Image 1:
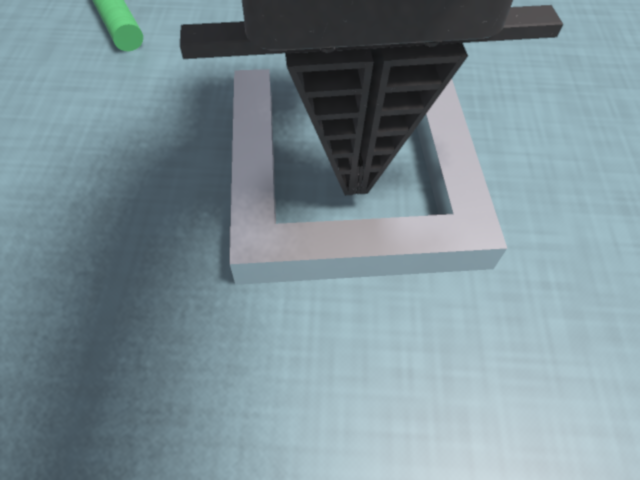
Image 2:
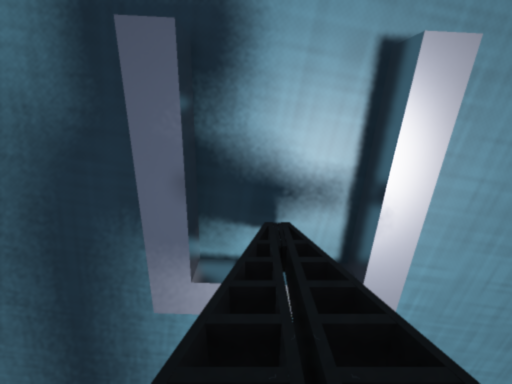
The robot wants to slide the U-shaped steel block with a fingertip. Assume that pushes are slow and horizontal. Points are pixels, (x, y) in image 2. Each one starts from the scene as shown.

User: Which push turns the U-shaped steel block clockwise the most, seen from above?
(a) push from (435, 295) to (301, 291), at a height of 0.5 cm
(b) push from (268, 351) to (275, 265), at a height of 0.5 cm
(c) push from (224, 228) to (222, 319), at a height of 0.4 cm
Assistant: (a)

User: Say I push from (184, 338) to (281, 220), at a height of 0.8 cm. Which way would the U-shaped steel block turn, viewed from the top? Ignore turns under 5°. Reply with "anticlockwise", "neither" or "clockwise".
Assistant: neither

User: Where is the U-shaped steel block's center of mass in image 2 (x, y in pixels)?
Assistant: (280, 219)

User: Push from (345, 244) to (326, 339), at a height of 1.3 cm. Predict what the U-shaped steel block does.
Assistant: It slides, and turns clockwise by about 15° (seen from above).
